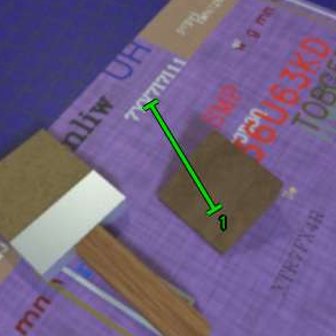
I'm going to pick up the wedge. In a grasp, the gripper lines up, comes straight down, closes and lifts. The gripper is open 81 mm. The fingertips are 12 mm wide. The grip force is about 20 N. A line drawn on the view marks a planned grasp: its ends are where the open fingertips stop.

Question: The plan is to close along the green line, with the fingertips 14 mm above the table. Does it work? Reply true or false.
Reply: false
